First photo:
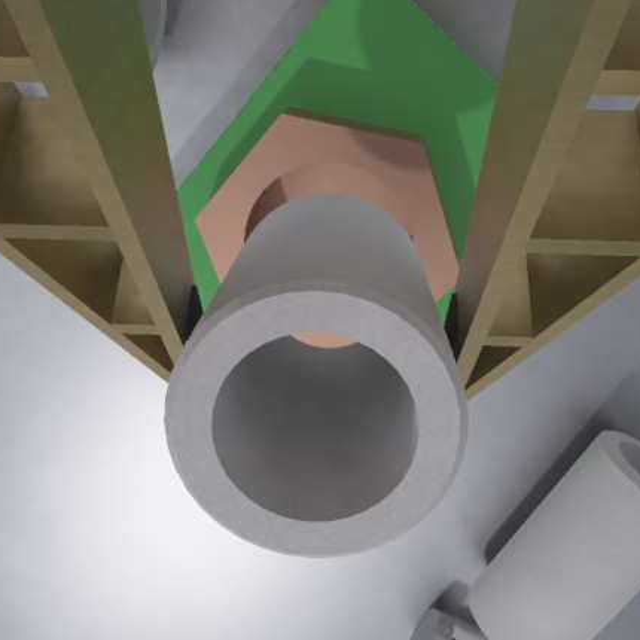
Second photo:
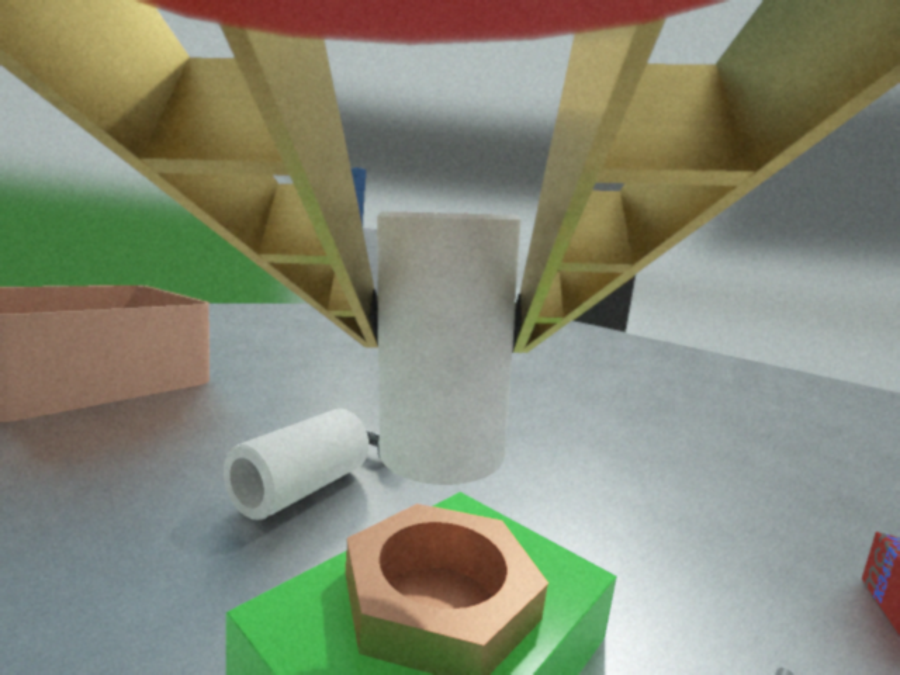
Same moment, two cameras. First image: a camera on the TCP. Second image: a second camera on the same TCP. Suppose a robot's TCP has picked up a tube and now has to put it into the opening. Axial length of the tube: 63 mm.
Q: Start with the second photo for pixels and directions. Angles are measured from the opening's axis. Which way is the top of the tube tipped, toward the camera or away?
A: toward

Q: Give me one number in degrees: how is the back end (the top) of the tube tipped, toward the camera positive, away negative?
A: +4°

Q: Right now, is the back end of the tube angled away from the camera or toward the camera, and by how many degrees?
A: Toward the camera, 4 degrees

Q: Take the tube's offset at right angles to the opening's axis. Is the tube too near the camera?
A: Yes

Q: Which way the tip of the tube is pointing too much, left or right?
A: It points too much to the right.

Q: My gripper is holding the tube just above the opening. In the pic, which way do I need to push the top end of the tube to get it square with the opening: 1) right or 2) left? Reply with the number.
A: 1

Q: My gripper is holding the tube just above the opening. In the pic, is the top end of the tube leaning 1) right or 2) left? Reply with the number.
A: 2

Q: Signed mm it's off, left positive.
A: 3 mm

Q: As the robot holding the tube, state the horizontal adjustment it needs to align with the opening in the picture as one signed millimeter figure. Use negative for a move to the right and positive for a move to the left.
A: -3 mm
